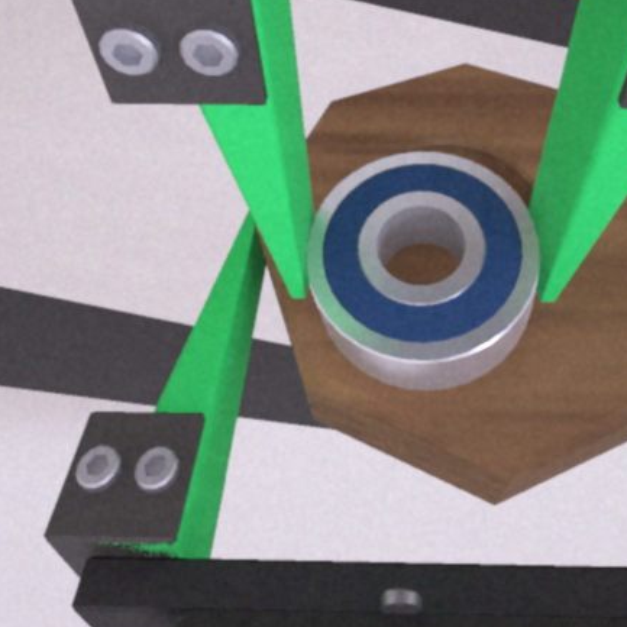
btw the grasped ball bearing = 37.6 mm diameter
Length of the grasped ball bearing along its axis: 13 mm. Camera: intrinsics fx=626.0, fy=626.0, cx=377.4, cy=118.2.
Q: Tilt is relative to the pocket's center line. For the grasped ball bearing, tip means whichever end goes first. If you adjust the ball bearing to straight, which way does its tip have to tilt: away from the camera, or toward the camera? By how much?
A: Toward the camera, 3 degrees
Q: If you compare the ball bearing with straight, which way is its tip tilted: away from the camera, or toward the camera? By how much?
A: Away from the camera, 3 degrees
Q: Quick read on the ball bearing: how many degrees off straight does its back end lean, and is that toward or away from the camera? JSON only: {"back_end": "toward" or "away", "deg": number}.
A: {"back_end": "toward", "deg": 3}
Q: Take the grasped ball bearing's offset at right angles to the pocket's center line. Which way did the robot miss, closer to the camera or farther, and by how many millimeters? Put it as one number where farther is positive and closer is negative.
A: -16.0 mm
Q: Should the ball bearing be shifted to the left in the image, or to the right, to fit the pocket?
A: It should be shifted to the right.
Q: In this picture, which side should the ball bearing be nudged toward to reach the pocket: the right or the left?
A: It should be nudged toward the right.
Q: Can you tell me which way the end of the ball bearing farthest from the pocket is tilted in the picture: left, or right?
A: Left
